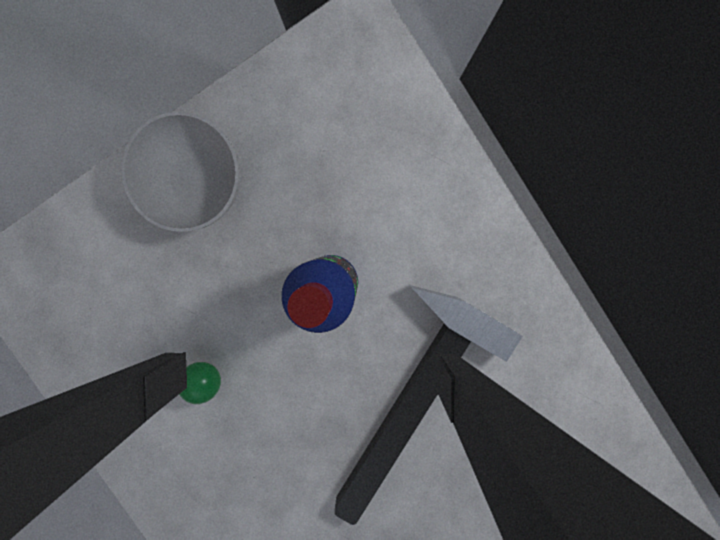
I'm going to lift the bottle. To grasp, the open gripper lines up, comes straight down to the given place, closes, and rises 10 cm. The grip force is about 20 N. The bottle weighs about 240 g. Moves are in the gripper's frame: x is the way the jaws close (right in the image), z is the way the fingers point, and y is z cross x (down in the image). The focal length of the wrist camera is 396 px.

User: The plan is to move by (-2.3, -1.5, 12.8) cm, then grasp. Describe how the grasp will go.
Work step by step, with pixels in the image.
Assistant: Open fingertips: (235, 290) and (372, 290)
Their height above the table: 14.2 cm
Way in: clear.
The fingers overlap it by 1.8 cm from their tips.
Width at the pads: 2.7 cm
Once gripped, the pads press on it about 10° from head-on.
Weight: about 240 g
Center of mass: (324, 289), 0.9 cm horizontally from the middle of where it's gripped
The pads can hold that.
Answer: It's held firmly, and lifts cleanly.

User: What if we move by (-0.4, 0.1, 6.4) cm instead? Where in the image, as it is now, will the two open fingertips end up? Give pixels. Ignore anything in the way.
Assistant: (233, 333) and (409, 334)

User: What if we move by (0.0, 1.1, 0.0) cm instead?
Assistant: (187, 397) and (435, 399)
